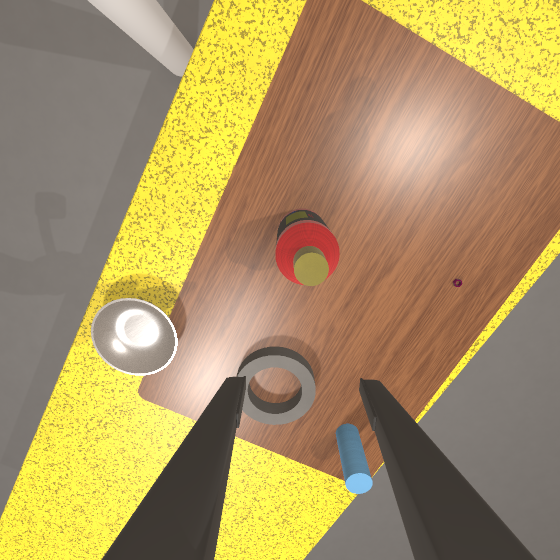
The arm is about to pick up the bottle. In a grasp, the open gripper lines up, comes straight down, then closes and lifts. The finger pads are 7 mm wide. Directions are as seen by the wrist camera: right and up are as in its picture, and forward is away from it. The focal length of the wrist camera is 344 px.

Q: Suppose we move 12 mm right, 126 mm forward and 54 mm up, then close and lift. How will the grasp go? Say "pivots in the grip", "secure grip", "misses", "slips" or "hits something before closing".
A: secure grip

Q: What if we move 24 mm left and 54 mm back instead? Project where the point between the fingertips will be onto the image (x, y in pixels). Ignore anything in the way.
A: [234, 438]

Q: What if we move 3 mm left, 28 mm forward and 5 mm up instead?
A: [293, 358]

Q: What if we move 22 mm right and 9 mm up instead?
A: [351, 363]

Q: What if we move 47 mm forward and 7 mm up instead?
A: [297, 347]

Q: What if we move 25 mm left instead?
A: [247, 383]

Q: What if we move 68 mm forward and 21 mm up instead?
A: [295, 318]

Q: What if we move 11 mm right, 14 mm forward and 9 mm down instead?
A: [322, 392]

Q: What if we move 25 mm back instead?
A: [307, 403]
